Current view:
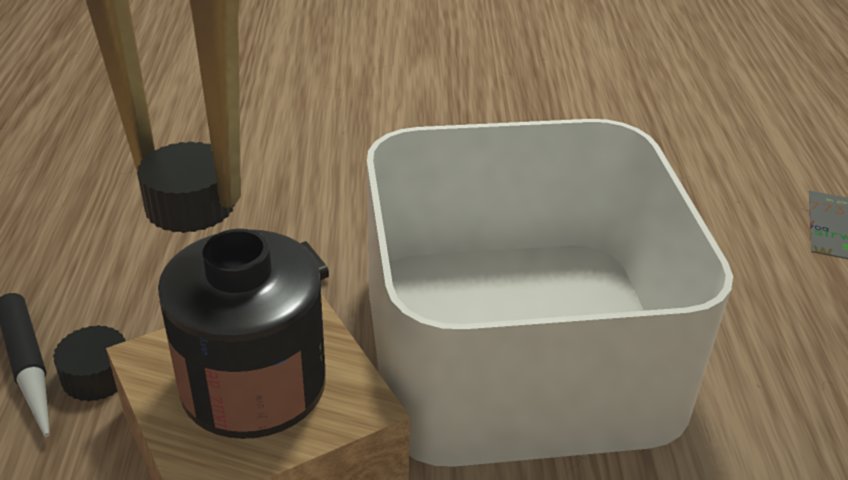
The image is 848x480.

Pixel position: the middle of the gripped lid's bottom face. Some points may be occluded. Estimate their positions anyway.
(190, 205)
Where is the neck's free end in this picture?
(235, 248)
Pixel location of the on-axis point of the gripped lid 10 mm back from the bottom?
(186, 179)
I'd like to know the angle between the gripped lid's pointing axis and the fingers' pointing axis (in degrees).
0.0
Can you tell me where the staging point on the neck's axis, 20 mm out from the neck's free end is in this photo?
(229, 198)
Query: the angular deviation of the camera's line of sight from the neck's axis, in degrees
51.1
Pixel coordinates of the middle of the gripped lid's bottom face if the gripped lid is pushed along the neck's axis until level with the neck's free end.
(194, 231)
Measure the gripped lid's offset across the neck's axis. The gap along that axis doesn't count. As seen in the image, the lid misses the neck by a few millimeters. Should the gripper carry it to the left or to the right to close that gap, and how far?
To the right, 12.1 mm
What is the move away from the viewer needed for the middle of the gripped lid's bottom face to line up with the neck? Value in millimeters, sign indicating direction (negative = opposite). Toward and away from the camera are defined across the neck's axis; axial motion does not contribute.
-11.9
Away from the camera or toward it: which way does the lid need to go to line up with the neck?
toward
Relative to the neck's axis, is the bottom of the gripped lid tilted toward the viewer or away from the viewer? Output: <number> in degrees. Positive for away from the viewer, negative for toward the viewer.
0.0
